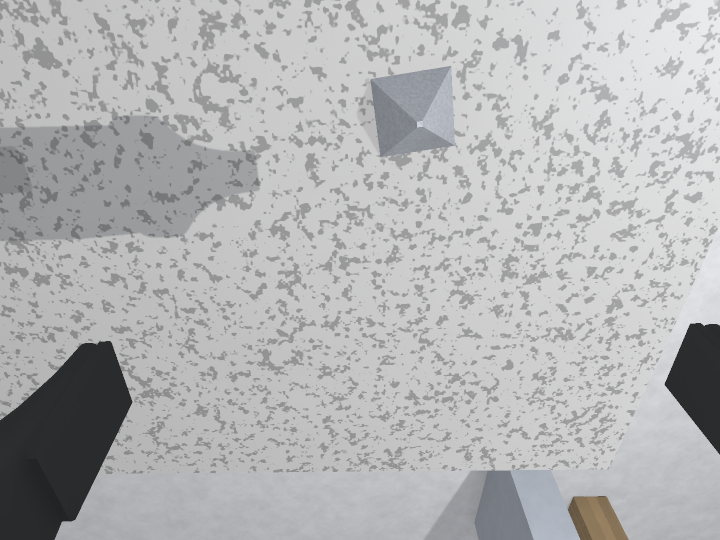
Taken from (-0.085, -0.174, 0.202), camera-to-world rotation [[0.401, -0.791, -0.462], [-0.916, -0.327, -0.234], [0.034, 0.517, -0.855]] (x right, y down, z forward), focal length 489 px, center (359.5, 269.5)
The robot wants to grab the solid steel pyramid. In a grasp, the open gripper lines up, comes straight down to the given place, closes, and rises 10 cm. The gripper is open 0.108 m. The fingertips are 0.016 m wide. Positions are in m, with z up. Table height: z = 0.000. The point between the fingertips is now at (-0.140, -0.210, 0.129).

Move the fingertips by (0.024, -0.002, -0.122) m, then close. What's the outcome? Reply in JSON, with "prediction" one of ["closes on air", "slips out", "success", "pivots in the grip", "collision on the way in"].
{"prediction": "slips out"}
